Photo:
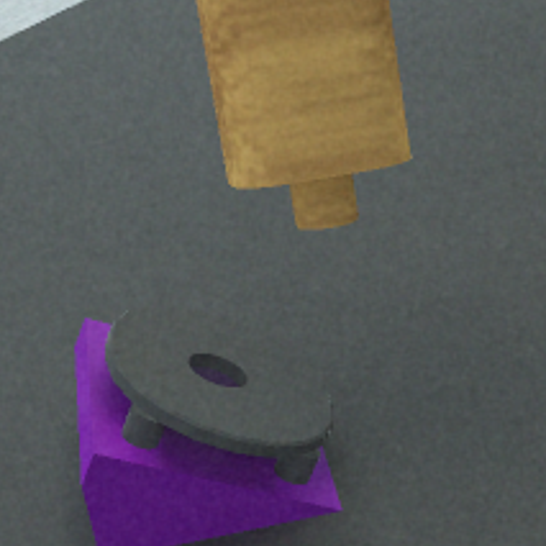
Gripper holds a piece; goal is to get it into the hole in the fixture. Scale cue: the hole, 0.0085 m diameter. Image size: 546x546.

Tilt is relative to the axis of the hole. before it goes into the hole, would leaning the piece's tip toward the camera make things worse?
yes
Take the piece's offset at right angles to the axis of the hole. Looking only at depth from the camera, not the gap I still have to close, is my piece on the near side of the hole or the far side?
It's on the near side.
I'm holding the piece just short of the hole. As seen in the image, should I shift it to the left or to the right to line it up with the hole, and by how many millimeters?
To the left, 5.7 mm
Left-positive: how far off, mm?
-5.7 mm
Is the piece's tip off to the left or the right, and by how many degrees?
The right, 31°
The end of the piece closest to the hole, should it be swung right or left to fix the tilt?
It should be swung left.
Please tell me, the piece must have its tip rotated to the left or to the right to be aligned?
To the left.
